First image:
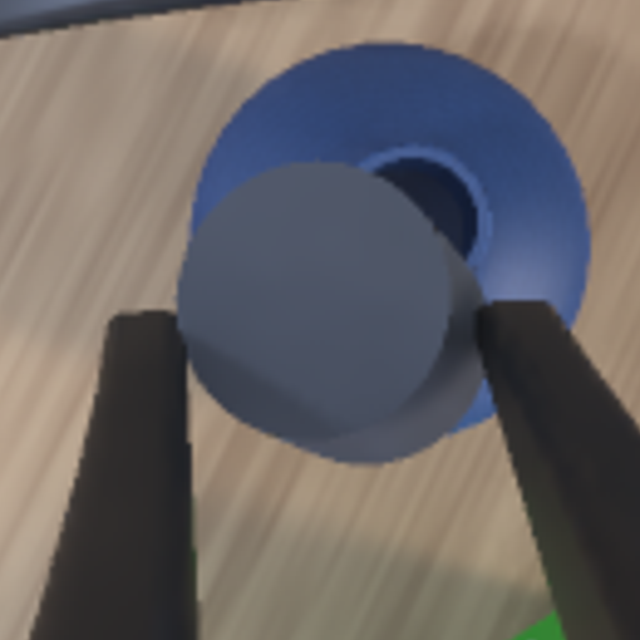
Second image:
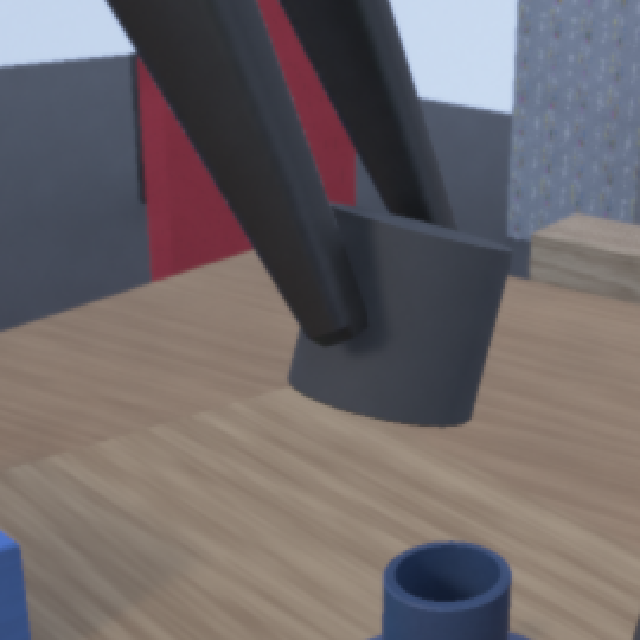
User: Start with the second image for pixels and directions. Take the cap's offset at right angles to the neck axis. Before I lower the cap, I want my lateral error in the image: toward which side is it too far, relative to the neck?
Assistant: The left.
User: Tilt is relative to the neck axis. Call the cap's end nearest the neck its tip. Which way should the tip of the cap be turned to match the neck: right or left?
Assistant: Right
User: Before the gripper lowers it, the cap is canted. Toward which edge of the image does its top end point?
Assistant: Right
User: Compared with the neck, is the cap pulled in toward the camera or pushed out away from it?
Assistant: Pushed out
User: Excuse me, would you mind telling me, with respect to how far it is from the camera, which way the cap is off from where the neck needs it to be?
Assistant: Too far from the camera
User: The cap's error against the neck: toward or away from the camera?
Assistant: Away
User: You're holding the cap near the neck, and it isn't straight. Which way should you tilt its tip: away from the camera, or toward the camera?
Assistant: away
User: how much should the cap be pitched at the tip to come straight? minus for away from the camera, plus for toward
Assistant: -12°
